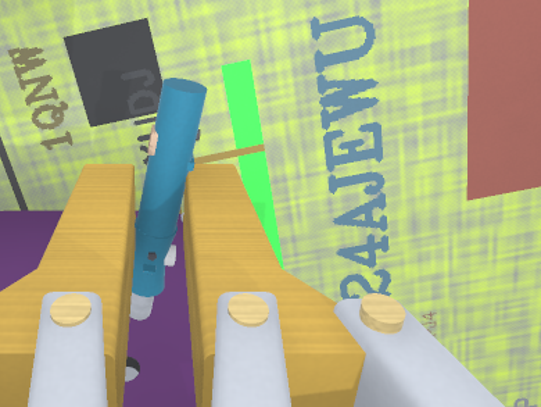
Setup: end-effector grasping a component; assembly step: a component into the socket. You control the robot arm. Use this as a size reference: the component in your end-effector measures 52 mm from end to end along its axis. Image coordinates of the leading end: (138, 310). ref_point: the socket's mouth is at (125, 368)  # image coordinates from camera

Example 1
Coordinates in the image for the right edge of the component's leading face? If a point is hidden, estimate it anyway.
(150, 311)

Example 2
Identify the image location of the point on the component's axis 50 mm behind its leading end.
(183, 94)

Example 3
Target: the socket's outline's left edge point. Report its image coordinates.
(110, 369)

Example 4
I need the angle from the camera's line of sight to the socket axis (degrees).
42 degrees

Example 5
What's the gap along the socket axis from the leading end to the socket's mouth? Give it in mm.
10.2 mm

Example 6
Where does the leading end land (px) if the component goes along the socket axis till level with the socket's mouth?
(139, 347)

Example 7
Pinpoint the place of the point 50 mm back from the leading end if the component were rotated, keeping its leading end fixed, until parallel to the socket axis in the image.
(133, 89)

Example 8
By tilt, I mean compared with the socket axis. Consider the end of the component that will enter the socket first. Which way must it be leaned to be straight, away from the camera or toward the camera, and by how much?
Toward the camera, 2°

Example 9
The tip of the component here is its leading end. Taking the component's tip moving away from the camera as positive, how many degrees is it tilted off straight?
2°

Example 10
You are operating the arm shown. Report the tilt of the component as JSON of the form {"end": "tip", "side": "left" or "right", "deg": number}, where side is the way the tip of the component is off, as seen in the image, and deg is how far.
{"end": "tip", "side": "left", "deg": 10}

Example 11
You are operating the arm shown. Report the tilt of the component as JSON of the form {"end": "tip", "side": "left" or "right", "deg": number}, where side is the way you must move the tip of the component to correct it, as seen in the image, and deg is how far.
{"end": "tip", "side": "right", "deg": 10}

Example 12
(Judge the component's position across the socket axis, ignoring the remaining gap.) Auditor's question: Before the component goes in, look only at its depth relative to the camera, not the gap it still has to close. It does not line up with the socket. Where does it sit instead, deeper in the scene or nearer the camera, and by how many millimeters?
Deeper in the scene, 5.5 mm

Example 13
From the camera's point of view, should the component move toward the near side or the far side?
Toward the near side.
